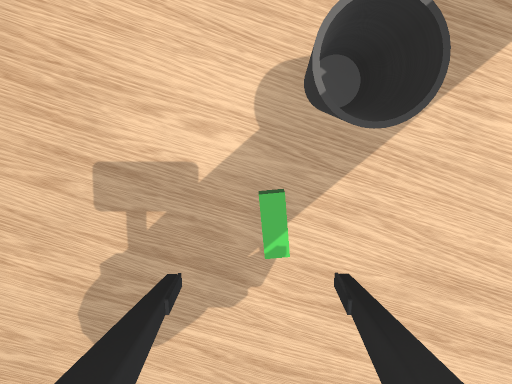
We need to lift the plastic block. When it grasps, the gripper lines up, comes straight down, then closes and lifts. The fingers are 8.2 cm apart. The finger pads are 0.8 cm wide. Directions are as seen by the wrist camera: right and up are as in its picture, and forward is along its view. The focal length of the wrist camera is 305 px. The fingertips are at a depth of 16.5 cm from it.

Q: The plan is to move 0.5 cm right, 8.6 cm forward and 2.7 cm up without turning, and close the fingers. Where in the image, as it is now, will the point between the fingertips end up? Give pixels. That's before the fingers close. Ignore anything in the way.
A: (263, 216)

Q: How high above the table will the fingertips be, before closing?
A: 0.6 cm

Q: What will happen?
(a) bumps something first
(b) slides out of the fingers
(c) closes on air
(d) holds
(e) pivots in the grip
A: d
